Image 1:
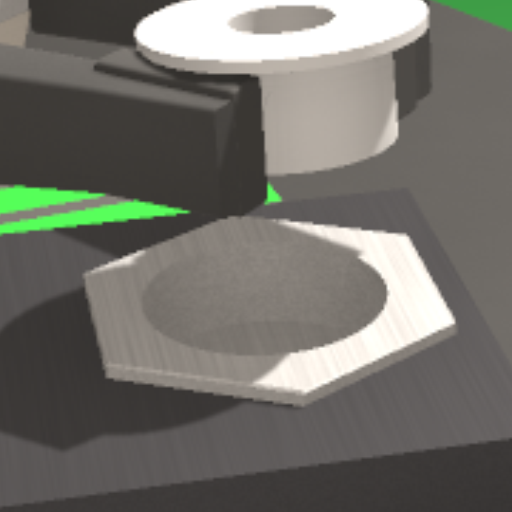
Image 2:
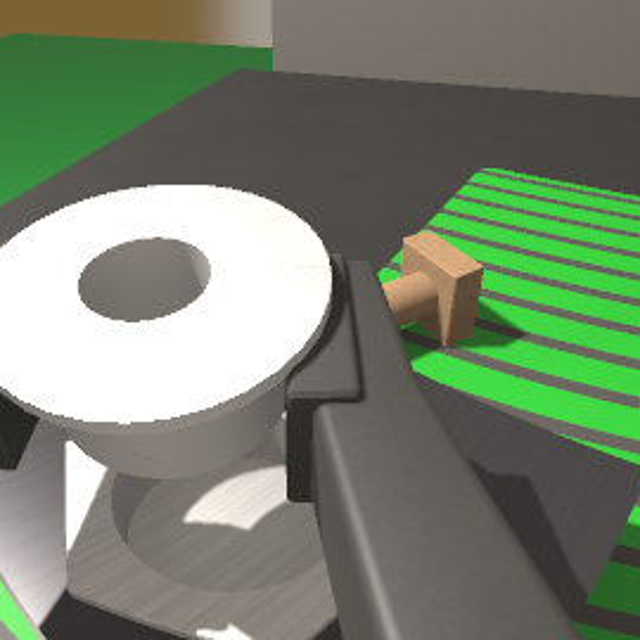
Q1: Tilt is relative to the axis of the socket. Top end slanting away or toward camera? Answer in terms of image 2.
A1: toward
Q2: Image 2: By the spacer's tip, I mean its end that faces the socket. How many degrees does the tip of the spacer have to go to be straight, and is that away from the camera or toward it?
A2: 5°, toward the camera
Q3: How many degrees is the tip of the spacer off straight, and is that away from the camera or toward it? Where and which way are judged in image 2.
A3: 5°, away from the camera
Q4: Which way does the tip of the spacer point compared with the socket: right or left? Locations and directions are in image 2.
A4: Right
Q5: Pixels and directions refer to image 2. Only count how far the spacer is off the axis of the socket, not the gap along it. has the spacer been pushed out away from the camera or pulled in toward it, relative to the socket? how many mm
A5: pushed out away from the camera, 3 mm
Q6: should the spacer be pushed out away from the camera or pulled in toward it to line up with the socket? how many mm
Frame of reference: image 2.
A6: pulled in toward the camera, 3 mm
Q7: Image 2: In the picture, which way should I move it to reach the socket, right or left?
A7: right
